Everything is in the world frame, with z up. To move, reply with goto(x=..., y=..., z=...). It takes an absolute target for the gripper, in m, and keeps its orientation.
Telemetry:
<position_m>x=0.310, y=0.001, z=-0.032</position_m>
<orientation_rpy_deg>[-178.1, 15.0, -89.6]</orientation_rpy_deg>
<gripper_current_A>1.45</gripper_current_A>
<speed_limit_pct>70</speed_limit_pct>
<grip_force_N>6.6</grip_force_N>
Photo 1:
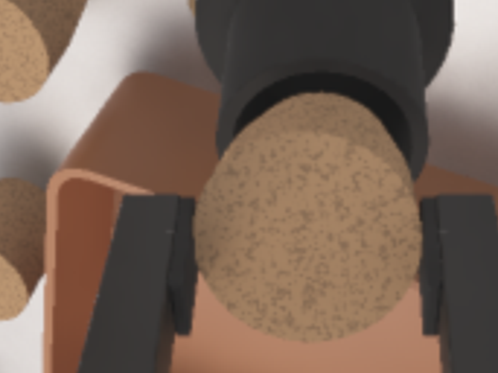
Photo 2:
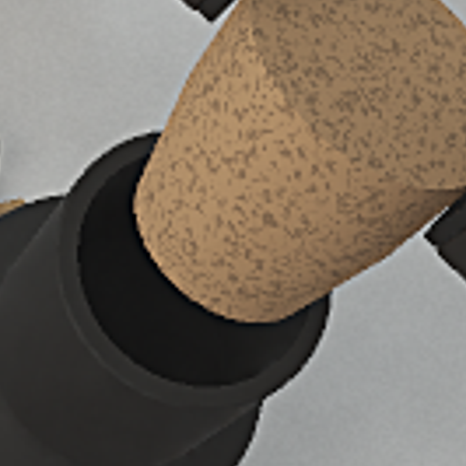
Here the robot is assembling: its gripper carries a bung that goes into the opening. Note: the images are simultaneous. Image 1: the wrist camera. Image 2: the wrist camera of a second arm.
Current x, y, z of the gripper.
x=0.310, y=0.001, z=-0.032

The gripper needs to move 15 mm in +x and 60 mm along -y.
goto(x=0.325, y=-0.059, z=-0.032)
